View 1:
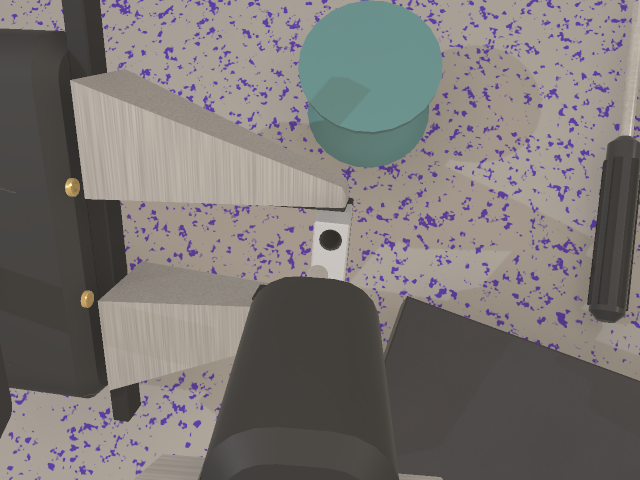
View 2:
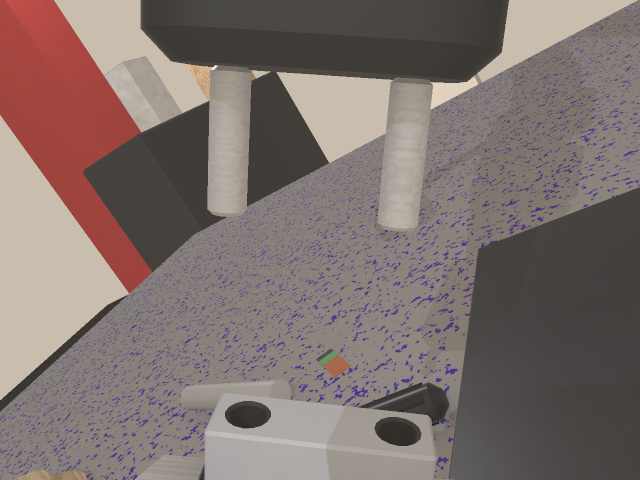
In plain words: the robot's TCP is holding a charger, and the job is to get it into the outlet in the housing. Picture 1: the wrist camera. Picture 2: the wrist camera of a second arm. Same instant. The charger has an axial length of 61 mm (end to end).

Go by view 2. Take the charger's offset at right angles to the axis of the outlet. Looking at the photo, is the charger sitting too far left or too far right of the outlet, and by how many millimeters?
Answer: Too far left, 3.0 mm
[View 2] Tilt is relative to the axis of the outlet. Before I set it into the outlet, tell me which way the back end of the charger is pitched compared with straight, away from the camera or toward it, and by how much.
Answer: Away from the camera by 4°
